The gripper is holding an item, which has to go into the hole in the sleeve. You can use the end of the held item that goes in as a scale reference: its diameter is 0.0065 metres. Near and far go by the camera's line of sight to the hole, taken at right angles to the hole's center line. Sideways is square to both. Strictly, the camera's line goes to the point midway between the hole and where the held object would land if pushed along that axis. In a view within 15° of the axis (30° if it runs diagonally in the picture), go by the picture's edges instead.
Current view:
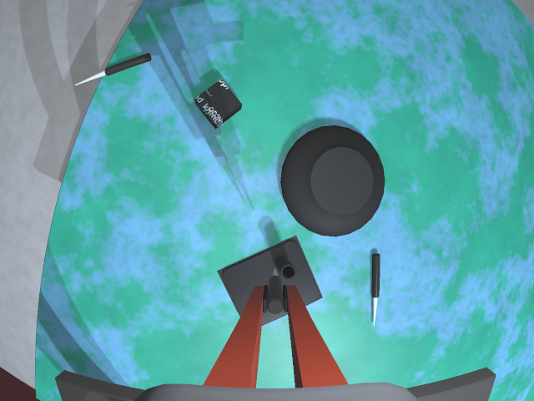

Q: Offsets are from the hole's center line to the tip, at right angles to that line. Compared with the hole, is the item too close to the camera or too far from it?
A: Too close
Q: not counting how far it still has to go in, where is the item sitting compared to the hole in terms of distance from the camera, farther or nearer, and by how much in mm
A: nearer, 13.8 mm
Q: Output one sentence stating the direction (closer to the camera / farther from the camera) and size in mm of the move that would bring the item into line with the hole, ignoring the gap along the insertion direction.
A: Move it 13.8 mm farther from the camera.
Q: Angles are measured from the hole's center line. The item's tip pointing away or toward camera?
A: away
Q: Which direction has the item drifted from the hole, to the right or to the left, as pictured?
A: It has drifted to the left.
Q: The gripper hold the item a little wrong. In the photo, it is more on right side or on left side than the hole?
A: Left side
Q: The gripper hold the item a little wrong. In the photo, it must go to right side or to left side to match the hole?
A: Right side
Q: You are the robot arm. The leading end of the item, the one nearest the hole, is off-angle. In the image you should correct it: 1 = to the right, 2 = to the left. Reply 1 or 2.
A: 2
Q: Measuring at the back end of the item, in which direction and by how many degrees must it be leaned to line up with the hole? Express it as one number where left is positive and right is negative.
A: -6°
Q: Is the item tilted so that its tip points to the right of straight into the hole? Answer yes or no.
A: yes
